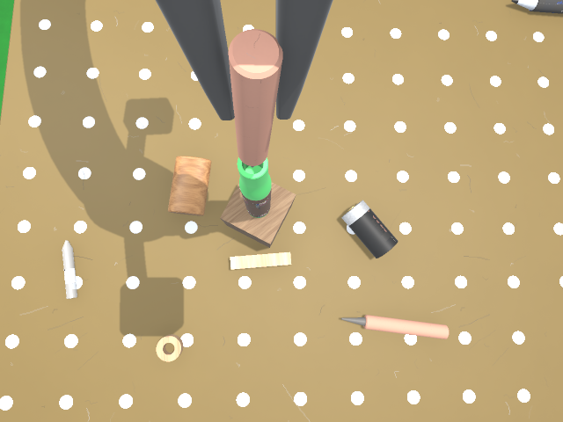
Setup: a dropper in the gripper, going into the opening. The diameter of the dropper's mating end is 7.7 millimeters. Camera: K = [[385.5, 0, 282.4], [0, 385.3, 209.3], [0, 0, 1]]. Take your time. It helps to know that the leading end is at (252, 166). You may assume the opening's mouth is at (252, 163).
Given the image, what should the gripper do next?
Tilt the dropper's top 2.6 deg left, pivoting on its leading end. Move the dropper 2.0 mm to the far side. Then guide it straight in.
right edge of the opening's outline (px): (263, 162)
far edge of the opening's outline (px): (251, 153)
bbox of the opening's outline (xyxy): [241, 153, 263, 174]
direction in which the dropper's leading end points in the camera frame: [-0.09, 0.16, 0.98]
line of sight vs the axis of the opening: 15.7 deg
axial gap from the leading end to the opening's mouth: 2.8 mm
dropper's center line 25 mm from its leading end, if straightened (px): (250, 150)
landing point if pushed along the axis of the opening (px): (252, 167)
